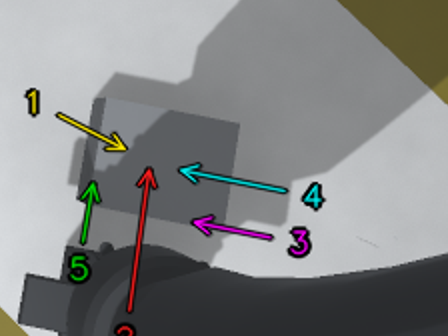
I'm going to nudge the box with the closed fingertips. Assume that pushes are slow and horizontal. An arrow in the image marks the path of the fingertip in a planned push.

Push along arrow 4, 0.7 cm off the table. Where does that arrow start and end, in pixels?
From (285, 191) to (181, 170)

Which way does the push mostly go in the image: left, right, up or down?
left

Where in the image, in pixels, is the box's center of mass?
(155, 162)

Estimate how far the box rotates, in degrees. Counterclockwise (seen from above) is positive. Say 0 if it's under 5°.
0
